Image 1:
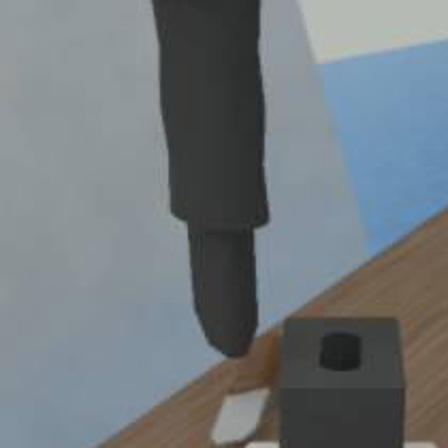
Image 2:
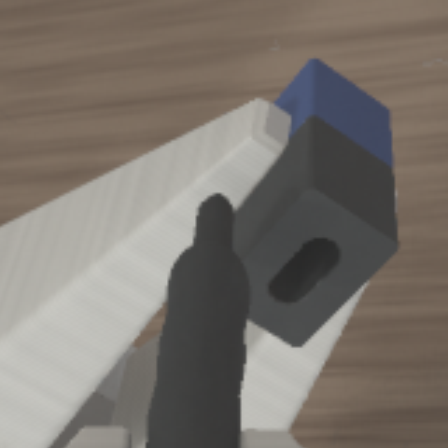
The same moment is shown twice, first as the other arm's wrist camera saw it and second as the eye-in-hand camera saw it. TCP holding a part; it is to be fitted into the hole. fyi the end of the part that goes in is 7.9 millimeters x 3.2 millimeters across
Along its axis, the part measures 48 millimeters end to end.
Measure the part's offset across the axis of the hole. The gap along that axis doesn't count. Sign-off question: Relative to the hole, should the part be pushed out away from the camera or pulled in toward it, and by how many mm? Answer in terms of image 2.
Out away from the camera, 5.4 mm
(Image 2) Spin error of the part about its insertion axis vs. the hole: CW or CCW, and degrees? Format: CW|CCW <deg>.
CCW 34
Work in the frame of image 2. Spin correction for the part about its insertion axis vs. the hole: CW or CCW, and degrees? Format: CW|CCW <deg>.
CW 34
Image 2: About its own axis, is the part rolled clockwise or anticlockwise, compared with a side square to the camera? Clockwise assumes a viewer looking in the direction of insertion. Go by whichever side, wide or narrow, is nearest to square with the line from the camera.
anticlockwise
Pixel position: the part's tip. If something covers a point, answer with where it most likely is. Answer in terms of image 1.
(227, 347)
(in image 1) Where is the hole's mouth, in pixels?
(341, 349)
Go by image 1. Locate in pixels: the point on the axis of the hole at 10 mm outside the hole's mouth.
(341, 235)
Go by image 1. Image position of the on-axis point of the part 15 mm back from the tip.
(216, 169)
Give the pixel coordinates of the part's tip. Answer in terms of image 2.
(217, 217)
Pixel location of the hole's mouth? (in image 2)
(304, 272)
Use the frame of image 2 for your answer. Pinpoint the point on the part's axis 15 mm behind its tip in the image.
(205, 321)
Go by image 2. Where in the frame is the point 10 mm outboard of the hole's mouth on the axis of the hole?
(302, 340)
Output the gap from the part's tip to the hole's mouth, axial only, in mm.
0.2
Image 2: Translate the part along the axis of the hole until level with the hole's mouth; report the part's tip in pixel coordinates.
(217, 216)
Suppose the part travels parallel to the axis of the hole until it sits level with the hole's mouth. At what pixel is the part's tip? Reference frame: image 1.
(227, 349)
